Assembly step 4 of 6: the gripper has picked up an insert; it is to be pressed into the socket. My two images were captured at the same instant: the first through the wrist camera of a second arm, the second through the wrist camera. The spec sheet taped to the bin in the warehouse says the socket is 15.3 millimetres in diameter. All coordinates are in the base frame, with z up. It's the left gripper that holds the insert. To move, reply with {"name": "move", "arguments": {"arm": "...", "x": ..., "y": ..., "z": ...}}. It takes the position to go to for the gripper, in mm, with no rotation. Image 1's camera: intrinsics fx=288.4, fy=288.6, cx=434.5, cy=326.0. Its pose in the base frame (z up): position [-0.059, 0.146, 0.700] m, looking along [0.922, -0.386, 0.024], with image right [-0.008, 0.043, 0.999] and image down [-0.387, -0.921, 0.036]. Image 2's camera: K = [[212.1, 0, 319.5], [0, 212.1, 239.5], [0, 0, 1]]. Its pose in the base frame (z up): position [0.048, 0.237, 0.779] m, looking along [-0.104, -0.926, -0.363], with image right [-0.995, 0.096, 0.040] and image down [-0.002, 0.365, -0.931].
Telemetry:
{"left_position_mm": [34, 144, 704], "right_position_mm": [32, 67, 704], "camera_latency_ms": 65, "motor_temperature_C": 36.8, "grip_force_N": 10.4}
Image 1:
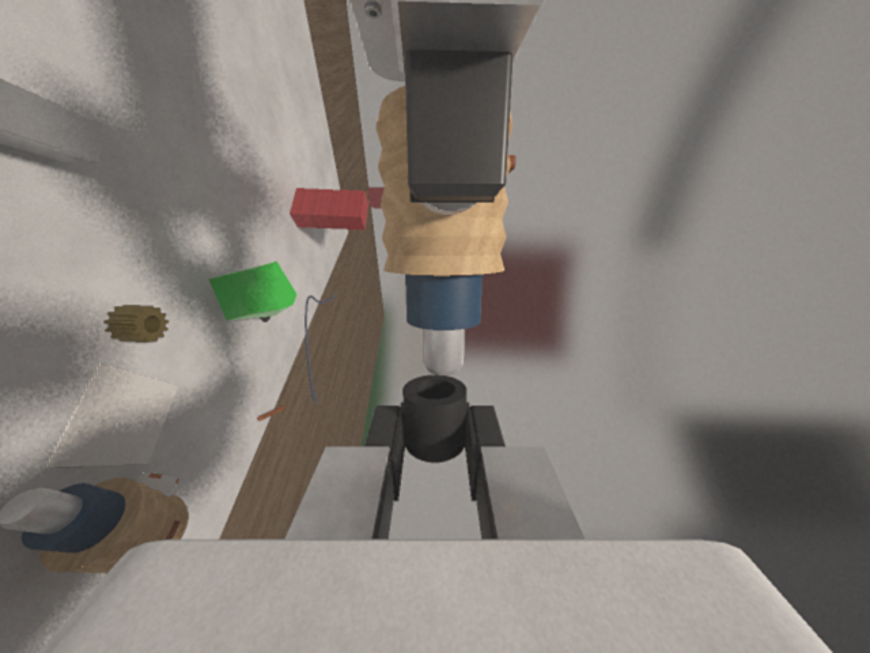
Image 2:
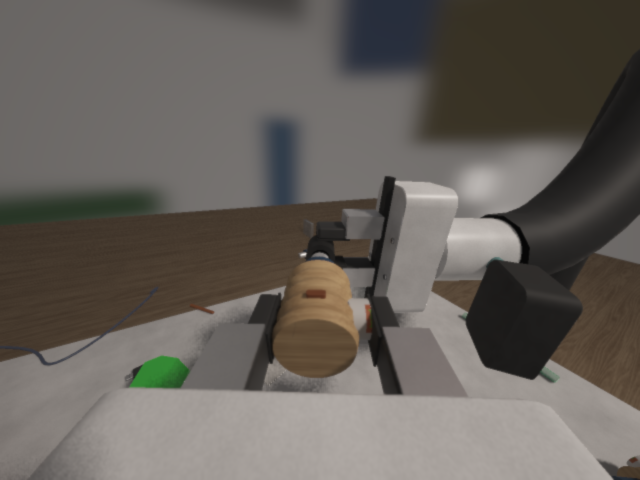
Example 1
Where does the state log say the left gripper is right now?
[34, 144, 704]
